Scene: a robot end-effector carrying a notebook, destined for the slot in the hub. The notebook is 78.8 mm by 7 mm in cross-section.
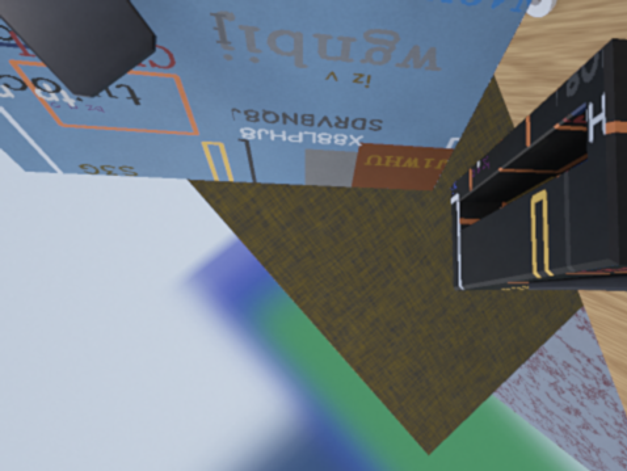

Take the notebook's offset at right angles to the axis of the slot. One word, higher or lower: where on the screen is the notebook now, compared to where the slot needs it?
higher
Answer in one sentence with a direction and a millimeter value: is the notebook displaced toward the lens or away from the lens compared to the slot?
It is displaced 6.5 mm away from the lens.
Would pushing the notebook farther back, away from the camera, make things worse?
Yes
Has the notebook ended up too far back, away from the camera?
Yes
